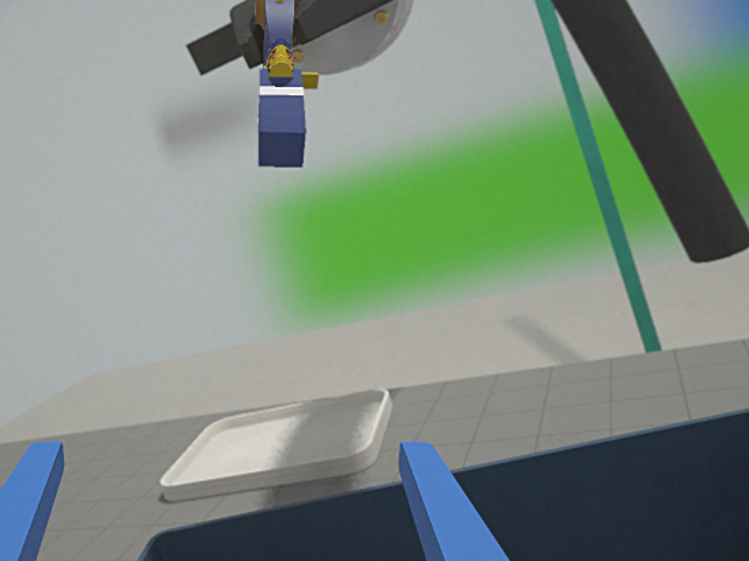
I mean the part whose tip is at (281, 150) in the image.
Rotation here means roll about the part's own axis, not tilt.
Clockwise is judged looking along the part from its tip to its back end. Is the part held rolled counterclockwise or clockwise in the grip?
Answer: clockwise
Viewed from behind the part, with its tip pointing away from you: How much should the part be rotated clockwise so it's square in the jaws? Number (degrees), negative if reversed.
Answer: 30
